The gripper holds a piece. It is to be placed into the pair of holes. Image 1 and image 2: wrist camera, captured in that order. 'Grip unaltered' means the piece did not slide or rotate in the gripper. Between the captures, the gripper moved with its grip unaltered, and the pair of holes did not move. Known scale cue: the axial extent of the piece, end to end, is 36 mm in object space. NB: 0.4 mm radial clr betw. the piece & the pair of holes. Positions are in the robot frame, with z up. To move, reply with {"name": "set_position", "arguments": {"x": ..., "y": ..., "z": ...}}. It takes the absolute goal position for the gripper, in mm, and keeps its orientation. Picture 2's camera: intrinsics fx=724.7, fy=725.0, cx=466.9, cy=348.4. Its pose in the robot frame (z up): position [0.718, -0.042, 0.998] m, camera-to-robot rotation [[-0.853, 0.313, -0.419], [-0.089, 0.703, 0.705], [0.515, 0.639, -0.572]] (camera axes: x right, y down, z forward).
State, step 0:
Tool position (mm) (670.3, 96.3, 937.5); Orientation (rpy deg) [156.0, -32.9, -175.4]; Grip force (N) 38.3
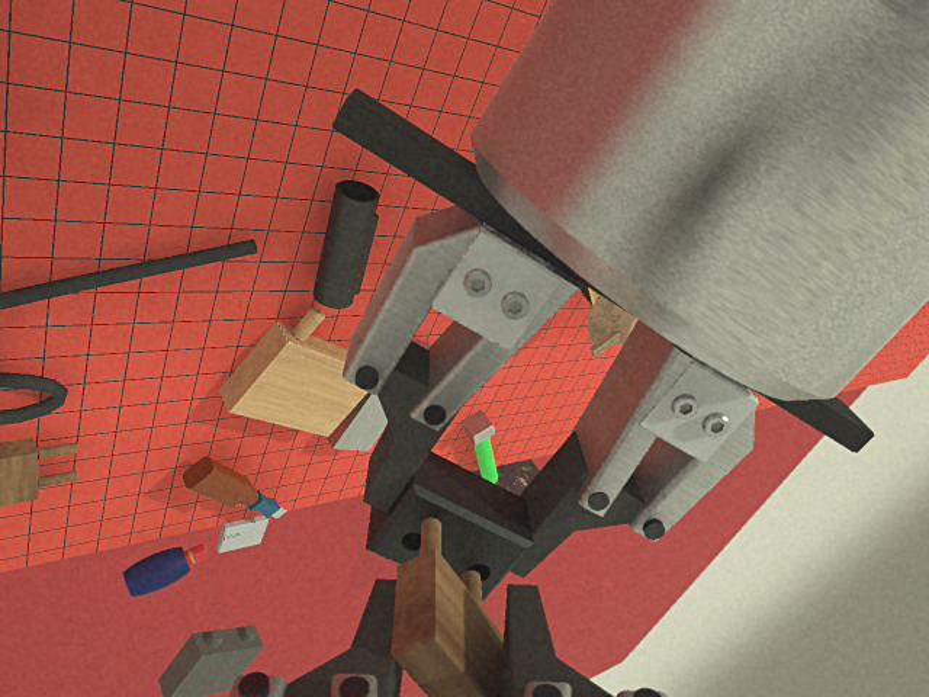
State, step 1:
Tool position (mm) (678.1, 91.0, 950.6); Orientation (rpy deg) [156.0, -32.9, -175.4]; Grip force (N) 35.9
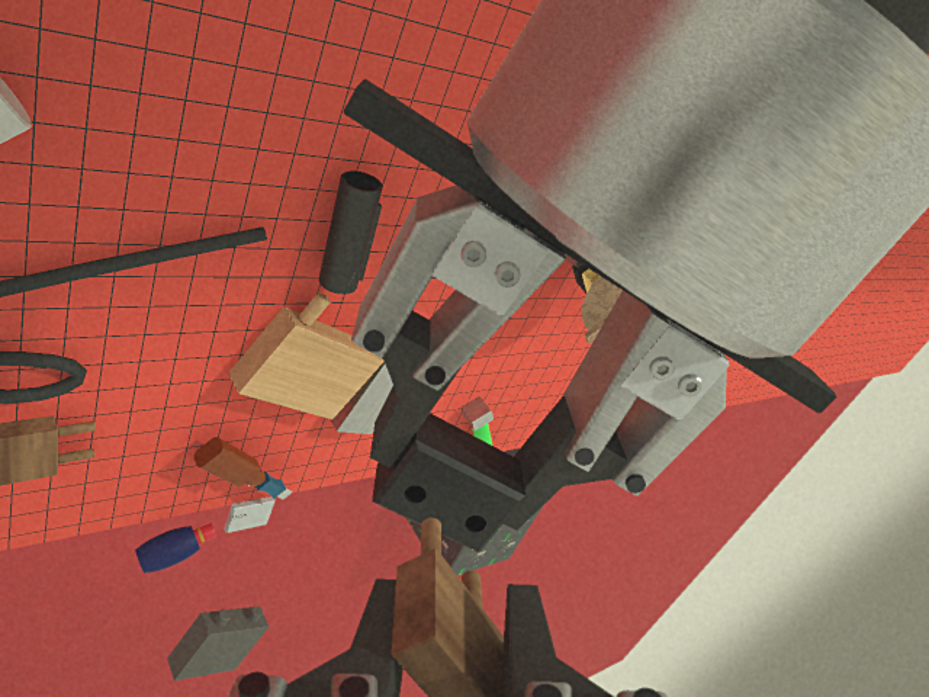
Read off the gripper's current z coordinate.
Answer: 950.6
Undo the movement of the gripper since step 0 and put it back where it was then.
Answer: {"name": "set_position", "arguments": {"x": 670.3, "y": 96.3, "z": 937.5}}
